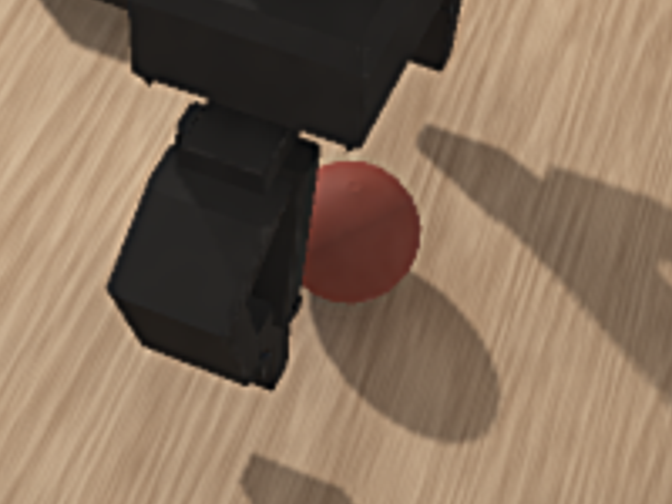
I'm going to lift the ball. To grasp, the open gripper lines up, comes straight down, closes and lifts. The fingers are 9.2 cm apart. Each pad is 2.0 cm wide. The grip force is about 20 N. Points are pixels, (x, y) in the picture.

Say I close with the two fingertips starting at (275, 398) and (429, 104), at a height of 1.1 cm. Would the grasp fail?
No.
